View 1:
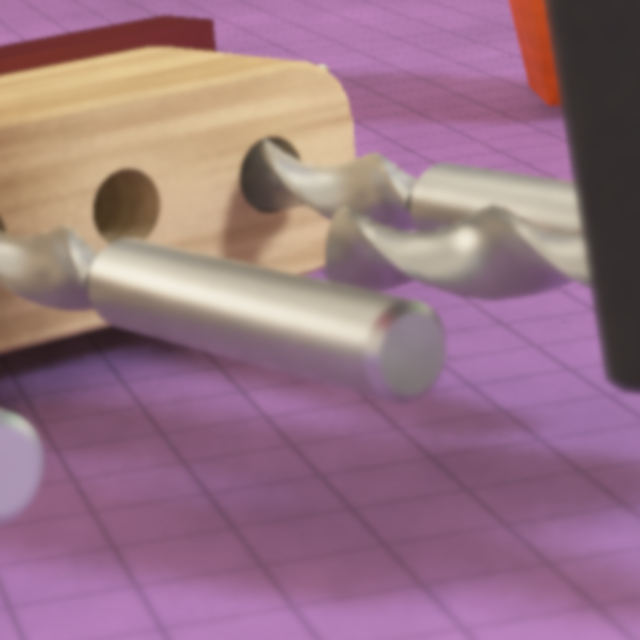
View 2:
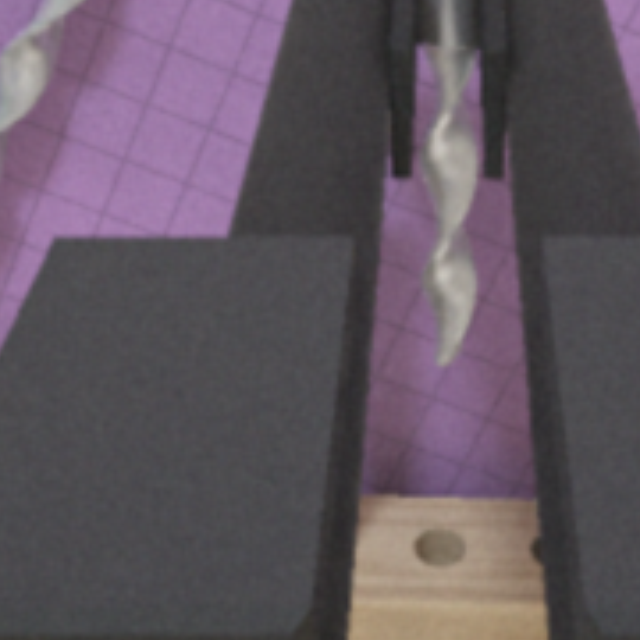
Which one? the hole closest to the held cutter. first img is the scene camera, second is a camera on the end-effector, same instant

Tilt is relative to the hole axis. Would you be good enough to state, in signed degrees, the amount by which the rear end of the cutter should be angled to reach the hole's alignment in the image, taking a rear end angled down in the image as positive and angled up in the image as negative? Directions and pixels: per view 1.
+7°

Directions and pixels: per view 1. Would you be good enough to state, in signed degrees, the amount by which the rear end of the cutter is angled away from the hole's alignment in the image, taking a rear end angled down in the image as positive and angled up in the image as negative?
-7°

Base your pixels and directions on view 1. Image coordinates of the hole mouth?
(126, 208)

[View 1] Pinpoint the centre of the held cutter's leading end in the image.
(340, 251)

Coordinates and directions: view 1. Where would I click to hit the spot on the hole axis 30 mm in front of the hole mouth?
(291, 241)

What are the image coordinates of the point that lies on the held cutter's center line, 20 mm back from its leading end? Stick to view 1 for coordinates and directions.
(480, 252)

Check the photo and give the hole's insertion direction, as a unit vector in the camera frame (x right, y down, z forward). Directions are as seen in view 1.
[-0.54, -0.07, 0.84]

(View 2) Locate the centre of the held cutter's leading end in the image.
(448, 348)

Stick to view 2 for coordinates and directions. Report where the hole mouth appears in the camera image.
(439, 547)

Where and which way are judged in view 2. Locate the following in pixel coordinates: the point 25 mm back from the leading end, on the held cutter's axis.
(448, 212)

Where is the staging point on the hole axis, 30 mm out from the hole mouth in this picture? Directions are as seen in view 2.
(446, 391)

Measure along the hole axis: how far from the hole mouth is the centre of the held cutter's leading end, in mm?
38 mm

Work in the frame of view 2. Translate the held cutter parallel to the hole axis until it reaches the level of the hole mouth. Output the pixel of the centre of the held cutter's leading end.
(439, 547)

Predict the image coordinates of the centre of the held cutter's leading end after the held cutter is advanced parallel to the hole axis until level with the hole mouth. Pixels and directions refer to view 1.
(126, 207)

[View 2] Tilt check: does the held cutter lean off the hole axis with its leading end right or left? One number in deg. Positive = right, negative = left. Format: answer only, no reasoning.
2

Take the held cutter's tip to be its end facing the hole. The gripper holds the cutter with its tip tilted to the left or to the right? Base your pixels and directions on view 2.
The tip is tilted to the right.
